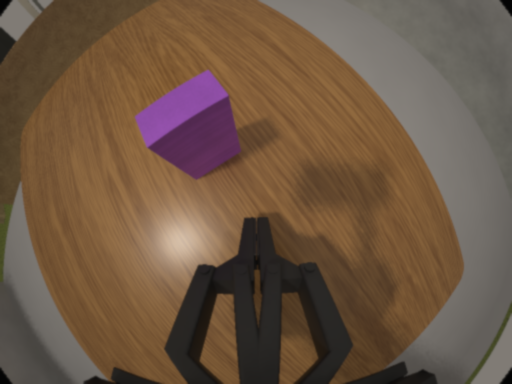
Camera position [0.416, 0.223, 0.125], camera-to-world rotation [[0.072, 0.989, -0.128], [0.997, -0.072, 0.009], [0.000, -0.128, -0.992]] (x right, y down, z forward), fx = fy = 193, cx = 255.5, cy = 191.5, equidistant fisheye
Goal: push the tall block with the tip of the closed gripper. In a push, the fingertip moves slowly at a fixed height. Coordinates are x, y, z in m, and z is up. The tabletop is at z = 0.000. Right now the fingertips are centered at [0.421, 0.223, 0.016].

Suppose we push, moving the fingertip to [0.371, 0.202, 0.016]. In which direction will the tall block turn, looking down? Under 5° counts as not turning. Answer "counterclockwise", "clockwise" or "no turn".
counterclockwise

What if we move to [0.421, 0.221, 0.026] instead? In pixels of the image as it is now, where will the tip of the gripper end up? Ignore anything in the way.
[251, 226]

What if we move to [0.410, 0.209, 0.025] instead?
[228, 208]

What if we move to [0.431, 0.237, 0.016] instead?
[282, 242]

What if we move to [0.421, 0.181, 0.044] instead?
[164, 232]

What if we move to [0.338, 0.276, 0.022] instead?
[325, 92]
